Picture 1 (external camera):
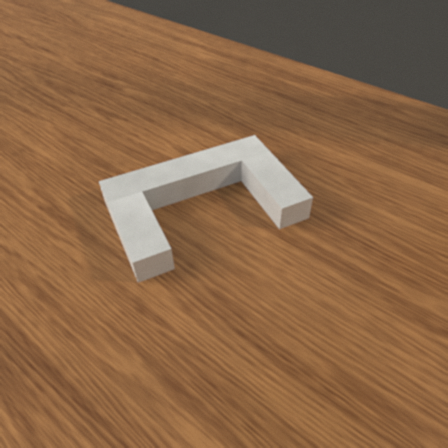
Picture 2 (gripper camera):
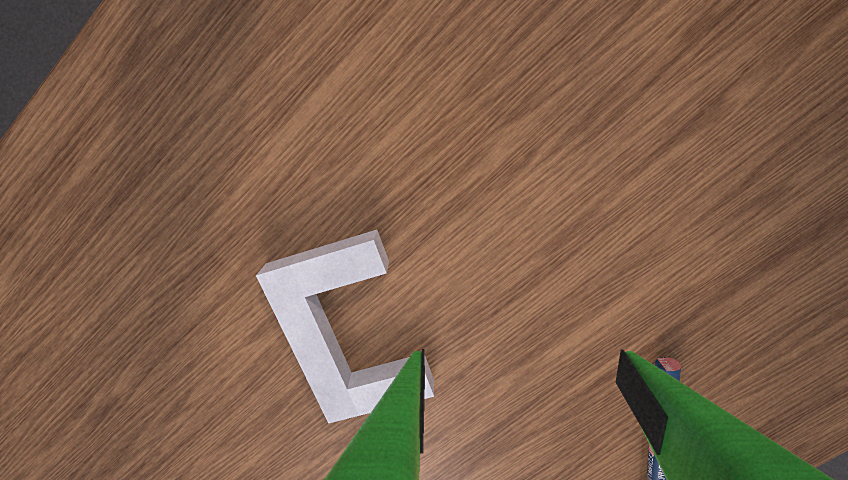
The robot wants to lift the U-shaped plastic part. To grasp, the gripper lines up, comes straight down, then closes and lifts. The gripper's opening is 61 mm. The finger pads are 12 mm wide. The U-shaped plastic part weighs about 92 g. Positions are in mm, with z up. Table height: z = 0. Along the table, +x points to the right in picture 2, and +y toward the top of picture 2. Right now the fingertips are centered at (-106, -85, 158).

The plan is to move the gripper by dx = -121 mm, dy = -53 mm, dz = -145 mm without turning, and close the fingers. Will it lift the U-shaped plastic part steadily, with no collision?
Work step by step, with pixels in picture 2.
Open fingertips: (241, 299) and (335, 299)
Their height above the table: 14 mm
Way in: clear.
The fingers overlap it by 5 mm from their tips.
Width at the pads: 27 mm
Once gripped, the pads press on it about 15° from head-on.
Weight: about 92 g
Center of mass: (339, 334), 40 mm horizontally from the middle of where it's gripped
The pads can hold that.
Answer: Yes

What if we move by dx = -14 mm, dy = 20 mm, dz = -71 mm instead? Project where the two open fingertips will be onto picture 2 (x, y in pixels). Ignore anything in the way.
(395, 231) and (533, 231)

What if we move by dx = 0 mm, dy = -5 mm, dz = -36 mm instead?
(426, 321) and (581, 321)

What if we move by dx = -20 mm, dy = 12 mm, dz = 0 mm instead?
(358, 333) and (556, 333)
